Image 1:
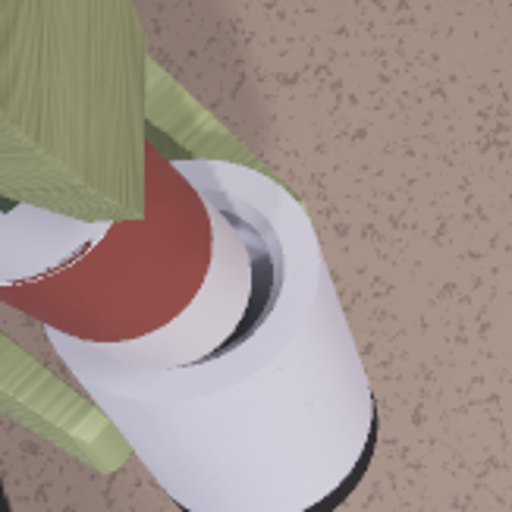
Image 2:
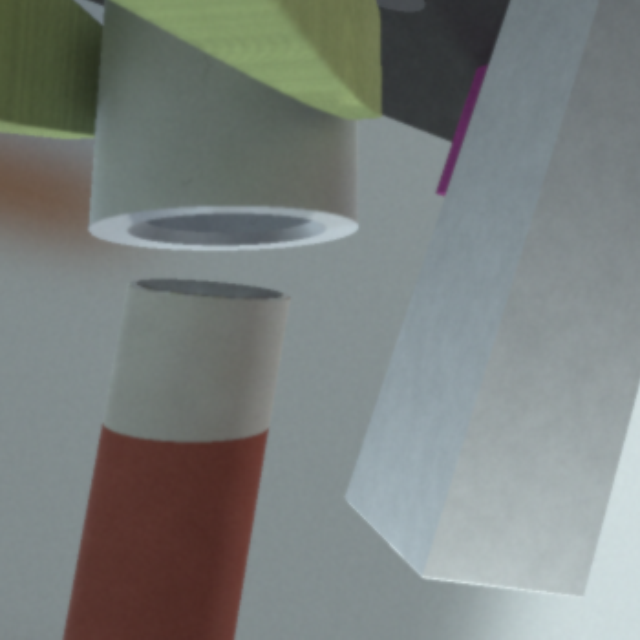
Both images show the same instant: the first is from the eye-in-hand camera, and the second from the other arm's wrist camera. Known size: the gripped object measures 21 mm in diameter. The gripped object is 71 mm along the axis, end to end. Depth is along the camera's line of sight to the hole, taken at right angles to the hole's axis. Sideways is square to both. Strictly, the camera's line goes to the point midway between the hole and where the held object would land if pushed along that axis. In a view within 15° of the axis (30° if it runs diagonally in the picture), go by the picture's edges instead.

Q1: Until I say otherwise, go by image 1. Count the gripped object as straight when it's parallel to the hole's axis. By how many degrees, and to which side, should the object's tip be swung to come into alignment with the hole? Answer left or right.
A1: 8 degrees, left
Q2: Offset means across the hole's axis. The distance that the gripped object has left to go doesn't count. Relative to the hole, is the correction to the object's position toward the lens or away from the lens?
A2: Away from the lens
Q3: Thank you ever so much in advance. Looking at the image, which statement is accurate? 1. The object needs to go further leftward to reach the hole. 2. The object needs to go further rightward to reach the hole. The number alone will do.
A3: 2
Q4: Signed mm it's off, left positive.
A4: 2.3 mm
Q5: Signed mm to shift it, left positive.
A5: -2.3 mm
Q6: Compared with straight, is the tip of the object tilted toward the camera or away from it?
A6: The tip is tilted 13° away from the camera.
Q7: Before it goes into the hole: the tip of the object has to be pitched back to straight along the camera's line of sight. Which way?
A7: Toward the lens
